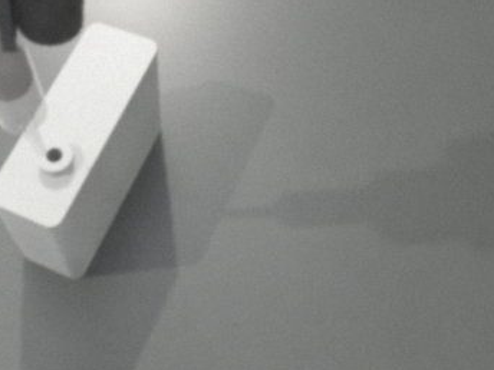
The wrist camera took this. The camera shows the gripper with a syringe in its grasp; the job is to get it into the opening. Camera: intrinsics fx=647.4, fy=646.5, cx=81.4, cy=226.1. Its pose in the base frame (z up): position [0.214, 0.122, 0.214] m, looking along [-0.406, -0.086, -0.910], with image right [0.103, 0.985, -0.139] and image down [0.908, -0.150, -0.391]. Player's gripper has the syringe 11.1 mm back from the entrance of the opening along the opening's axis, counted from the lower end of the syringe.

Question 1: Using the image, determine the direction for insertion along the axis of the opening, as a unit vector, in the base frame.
[0.00, 0.00, -1.00]
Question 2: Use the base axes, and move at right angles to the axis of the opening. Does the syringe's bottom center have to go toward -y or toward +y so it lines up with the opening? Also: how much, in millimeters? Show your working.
Move to the right ≈ 3.5 mm, along [-0.23, 0.97, 0.00]
Move further from the camera ≈ 4.3 mm, along [-0.97, -0.23, 0.00]
y: 3.5 × 0.97 + 4.3 × -0.23 = 2.4 mm
Answer: 2.4 mm +y
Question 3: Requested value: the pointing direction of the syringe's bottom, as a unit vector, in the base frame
[-0.09, -0.01, -1.00]
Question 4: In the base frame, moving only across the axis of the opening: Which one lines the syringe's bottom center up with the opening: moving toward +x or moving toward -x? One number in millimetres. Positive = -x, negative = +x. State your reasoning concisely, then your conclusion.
Move to the right ≈ 3.5 mm, along [-0.23, 0.97, 0.00]
Move further from the camera ≈ 4.3 mm, along [-0.97, -0.23, 0.00]
x: 3.5 × -0.23 + 4.3 × -0.97 = -5.0 mm
Answer: 5.0
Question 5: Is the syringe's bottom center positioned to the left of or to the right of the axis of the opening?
Left
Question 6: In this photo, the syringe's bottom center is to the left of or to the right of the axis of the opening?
Left
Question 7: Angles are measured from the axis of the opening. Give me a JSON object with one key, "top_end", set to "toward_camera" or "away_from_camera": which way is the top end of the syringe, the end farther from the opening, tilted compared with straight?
{"top_end": "toward_camera"}
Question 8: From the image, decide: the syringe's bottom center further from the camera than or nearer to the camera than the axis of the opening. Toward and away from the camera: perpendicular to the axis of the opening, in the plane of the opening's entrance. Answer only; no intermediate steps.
Nearer
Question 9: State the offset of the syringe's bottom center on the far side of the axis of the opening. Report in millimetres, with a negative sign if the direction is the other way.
-4.3
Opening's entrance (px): [54, 155]
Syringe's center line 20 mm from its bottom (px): [25, 117]
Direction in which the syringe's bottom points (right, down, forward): [0.12, 0.31, 0.94]
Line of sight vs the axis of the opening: 31 deg
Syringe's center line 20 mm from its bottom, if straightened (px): [24, 112]
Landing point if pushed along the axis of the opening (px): [47, 171]
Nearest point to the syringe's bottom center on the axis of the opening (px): [47, 135]
